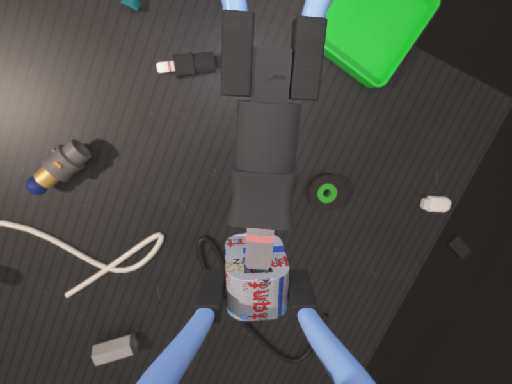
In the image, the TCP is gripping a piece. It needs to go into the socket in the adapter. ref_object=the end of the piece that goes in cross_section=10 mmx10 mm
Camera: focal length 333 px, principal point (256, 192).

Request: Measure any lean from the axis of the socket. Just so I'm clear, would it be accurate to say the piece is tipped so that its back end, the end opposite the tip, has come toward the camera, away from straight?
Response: No
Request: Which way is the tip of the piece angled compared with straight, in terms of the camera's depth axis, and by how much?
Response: Toward the camera, 6°
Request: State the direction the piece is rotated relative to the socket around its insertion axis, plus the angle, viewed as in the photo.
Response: clockwise, 8°
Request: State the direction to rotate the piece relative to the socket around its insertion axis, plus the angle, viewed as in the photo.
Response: counterclockwise, 8°
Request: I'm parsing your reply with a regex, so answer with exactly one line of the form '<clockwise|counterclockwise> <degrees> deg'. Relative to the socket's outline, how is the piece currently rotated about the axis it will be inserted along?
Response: clockwise 8 deg
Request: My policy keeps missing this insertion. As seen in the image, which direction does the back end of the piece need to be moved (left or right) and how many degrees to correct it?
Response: Left, 3 degrees
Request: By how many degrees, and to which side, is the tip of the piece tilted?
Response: 3° to the left
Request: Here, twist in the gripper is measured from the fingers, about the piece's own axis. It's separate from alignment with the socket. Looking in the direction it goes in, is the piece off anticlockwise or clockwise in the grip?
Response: clockwise
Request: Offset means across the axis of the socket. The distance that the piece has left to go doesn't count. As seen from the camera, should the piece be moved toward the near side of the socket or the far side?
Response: far
